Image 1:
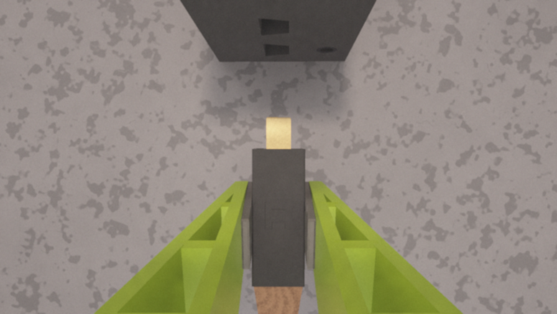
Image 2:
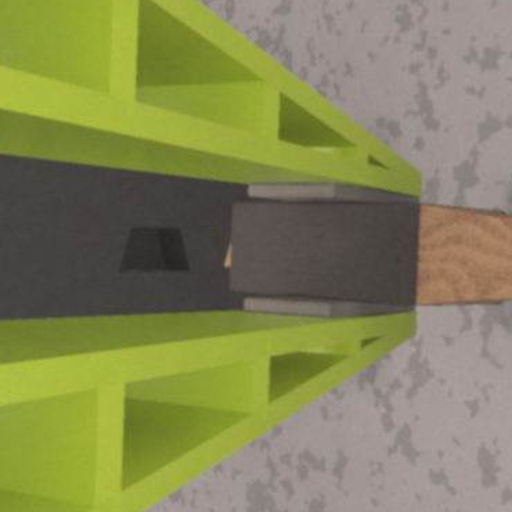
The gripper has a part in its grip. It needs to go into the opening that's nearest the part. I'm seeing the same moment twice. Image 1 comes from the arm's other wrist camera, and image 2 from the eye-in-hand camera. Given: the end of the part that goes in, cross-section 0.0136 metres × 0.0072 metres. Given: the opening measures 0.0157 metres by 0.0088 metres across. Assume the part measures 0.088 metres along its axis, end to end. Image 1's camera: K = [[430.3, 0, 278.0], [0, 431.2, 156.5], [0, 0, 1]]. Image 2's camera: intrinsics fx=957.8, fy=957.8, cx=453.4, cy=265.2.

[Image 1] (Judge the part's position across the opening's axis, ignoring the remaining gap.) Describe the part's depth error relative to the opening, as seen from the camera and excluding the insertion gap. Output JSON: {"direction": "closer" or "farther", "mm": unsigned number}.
{"direction": "farther", "mm": 4.3}

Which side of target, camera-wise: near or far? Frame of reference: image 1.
Far.

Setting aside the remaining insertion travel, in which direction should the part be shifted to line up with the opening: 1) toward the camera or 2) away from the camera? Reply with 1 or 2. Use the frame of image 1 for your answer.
1

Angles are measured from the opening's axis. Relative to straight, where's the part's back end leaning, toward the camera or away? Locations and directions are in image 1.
It's leaning away from the camera.

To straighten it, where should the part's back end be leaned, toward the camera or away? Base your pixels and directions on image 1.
It should be leaned toward the camera.

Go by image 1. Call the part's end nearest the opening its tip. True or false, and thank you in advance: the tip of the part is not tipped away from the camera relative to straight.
True

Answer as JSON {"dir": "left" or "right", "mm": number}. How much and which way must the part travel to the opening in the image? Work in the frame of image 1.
{"dir": "left", "mm": 1.4}
